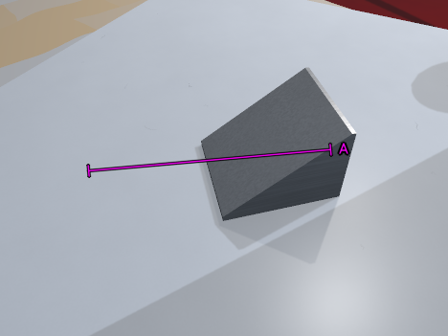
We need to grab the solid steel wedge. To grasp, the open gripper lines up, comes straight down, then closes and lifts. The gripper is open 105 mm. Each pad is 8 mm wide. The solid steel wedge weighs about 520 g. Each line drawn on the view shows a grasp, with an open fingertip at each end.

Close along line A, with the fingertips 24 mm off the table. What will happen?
A finger hits the solid steel wedge on the way in.
